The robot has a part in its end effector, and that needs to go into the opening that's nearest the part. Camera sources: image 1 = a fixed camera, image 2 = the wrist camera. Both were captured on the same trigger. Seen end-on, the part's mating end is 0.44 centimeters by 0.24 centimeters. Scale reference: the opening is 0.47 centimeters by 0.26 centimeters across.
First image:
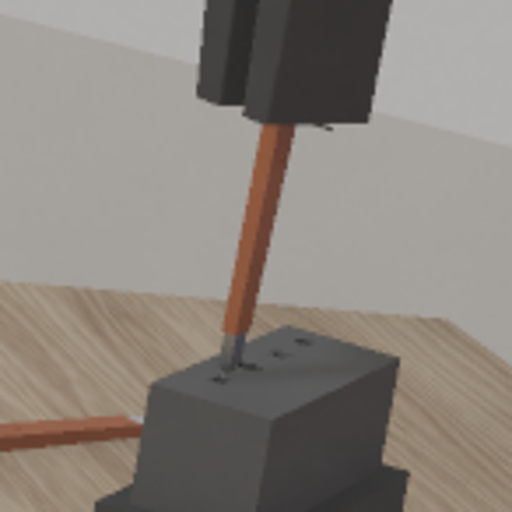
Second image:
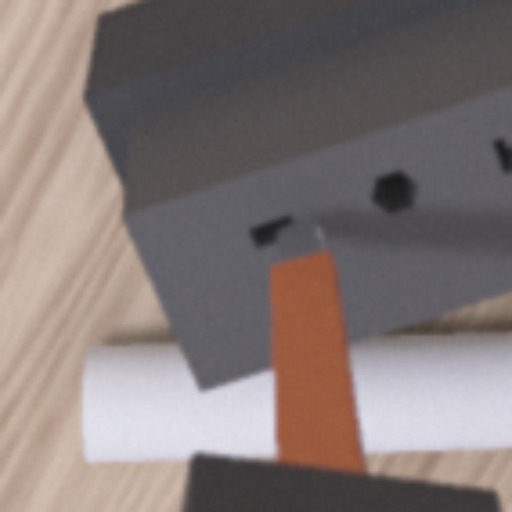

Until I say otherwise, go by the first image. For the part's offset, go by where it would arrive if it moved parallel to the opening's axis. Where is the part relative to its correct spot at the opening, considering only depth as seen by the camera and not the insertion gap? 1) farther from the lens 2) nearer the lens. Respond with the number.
1
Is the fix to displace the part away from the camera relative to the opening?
No
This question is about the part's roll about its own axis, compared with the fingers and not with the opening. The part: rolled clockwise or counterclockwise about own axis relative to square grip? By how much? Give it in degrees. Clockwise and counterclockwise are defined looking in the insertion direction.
25° counterclockwise
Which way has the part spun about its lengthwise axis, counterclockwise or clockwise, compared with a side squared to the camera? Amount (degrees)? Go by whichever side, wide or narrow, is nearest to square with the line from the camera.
Hard to tell from this view: probably between 63° clockwise and 2° counterclockwise. I'd look again from closer, or from another side.
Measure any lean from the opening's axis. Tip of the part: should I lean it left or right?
Right.
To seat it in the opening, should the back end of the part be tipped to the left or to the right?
left
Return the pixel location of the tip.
(227, 370)
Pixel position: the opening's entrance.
(221, 380)
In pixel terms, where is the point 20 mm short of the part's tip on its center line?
(250, 262)
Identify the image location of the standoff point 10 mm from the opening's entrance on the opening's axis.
(230, 325)
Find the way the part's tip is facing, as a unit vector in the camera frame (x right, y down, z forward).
[-0.19, 0.97, 0.15]
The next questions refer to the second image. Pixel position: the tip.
(300, 228)
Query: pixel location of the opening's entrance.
(274, 232)
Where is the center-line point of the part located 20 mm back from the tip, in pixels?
(310, 348)
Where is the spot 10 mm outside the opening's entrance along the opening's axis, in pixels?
(276, 286)
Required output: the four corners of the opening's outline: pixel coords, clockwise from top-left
(248, 229), (290, 215), (299, 235), (257, 249)
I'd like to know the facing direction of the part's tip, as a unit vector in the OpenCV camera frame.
[-0.05, -0.36, 0.93]
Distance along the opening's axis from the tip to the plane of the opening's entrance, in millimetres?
1.2 mm
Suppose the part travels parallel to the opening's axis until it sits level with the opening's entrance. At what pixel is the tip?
(299, 222)
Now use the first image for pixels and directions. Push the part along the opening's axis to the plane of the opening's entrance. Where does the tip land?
(226, 376)
